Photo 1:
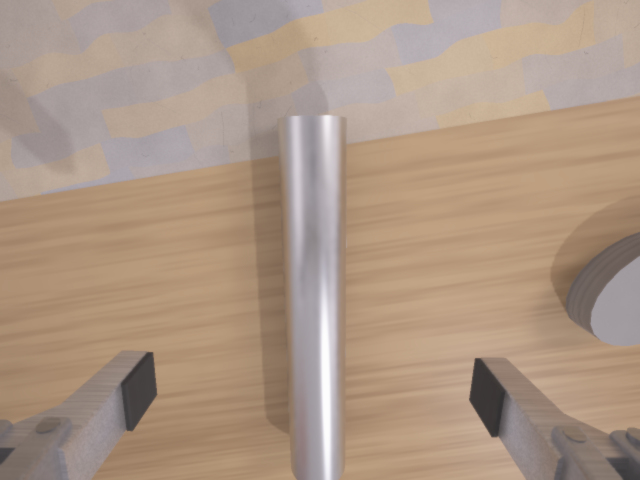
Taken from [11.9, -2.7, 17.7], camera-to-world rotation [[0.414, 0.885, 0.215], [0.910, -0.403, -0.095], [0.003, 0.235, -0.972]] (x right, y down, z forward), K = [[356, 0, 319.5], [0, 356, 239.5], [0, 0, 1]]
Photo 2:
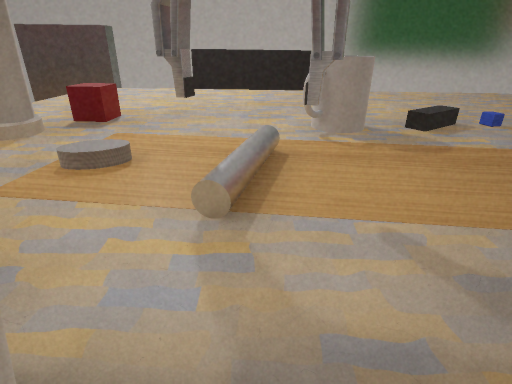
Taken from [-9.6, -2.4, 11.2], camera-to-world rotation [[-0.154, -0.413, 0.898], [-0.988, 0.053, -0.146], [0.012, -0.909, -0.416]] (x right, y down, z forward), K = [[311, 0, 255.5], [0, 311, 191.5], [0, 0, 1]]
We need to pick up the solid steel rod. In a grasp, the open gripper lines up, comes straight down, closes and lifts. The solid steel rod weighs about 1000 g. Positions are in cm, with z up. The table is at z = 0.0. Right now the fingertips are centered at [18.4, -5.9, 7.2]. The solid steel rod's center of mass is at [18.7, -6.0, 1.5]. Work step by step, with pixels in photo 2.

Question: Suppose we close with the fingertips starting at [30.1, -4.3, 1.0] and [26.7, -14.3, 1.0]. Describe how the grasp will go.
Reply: Open fingertips: [222, 136] and [305, 141]
Their height above the table: 1.0 cm
Way in: clear.
Between the pads: nothing. They close 0.2 cm to the side of it.
Answer: The fingers miss it, and close on air.
